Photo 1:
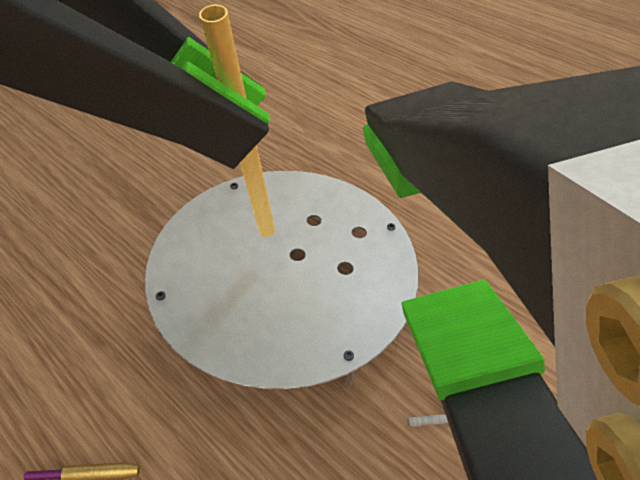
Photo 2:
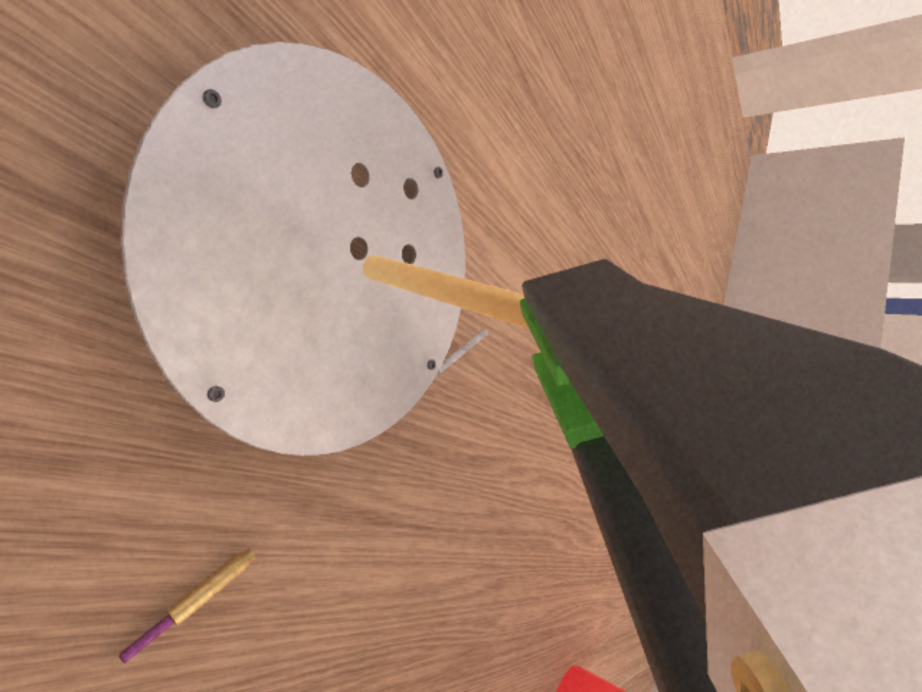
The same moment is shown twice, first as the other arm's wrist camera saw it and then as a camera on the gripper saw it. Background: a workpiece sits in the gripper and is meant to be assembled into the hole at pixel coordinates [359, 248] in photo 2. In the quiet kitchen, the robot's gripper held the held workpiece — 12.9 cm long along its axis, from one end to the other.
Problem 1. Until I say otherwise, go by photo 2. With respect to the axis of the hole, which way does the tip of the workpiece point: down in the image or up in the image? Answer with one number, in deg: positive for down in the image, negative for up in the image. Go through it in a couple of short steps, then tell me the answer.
Tip at (372, 266)
50 mm back along its center line: (481, 298)
If it were straight, that would be at (485, 267)
The difference has a component of 31.0 px down in the image
At about 3.37 px/mm, that's 31.0 / 3.37 = 9.2 mm
Its rear end leans asin(9.2 / 50) = 11° that way, so its tip points up in the image
=> -11
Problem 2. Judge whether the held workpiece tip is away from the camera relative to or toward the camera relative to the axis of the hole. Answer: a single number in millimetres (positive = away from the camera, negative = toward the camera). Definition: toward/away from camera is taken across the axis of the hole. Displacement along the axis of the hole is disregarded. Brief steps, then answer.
Photo 2: tip at (372, 266), hole at (359, 248)
Photo 1: tip at (266, 230), hole at (297, 254)
Let g be the gap along the axis, d the offset away from photo 2's camera, and s the offset downward in photo 2
s ≈ 7.0 mm
In photo 2 it looks 4.3 mm out along the axis: 0.64 g + 0.76 d - 0.02 s = 4.3
In photo 1 it looks -16.5 mm across the axis (right is positive): 0.96 d - 0.27 s = -16.5
Solving: g = 25.0 mm, d = -15.2 mm
=> -15.2
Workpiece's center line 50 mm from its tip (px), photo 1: (252, 171)
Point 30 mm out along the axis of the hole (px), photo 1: (297, 219)
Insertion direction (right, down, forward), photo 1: [-0.03, 0.65, 0.76]
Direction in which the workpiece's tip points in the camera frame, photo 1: [0.04, 0.51, 0.86]
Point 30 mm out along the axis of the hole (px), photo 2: (411, 247)
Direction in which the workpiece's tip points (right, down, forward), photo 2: [-0.76, -0.28, 0.59]
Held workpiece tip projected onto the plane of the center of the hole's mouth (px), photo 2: (329, 266)
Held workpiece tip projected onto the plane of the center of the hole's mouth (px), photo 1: (269, 258)
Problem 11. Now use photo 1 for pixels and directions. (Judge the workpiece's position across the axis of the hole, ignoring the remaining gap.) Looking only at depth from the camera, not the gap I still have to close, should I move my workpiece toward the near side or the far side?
Toward the far side.
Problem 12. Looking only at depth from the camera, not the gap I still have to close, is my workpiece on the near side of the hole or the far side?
It's on the near side.
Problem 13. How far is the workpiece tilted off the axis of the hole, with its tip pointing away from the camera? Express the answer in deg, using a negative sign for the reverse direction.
10
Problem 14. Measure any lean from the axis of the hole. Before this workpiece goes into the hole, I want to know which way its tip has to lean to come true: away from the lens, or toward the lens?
Toward the lens
